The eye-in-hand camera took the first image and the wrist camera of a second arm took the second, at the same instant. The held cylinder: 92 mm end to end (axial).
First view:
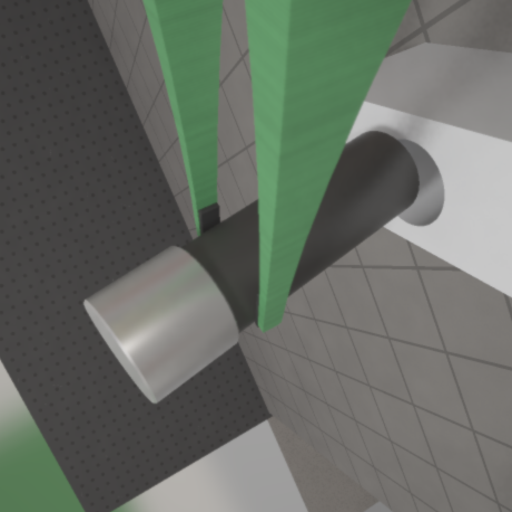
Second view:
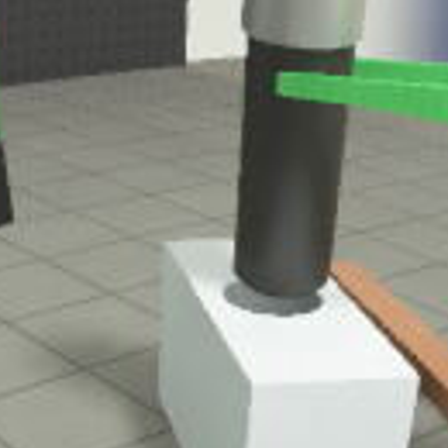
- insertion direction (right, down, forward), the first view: [0.86, -0.43, 0.26]
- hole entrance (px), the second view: (272, 296)
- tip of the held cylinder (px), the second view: (280, 277)
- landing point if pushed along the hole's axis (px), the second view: (279, 287)
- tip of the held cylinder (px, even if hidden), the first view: (386, 169)
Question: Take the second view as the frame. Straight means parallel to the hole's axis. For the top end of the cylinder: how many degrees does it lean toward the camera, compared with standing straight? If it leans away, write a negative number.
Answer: +9.5°
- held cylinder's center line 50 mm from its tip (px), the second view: (296, 100)
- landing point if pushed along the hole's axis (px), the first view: (394, 166)
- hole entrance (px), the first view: (408, 184)
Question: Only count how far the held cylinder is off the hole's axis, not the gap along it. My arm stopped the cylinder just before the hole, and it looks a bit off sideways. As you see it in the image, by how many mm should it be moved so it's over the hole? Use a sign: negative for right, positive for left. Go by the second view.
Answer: +1.6 mm
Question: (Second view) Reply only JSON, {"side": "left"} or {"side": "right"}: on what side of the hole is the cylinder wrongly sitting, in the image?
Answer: {"side": "right"}
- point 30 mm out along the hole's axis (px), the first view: (324, 224)
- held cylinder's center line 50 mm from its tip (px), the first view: (258, 257)
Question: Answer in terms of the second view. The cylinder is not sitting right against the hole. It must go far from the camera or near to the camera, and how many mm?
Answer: Near to the camera, by 6.9 mm.
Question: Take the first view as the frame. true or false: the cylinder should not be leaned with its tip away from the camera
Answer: true
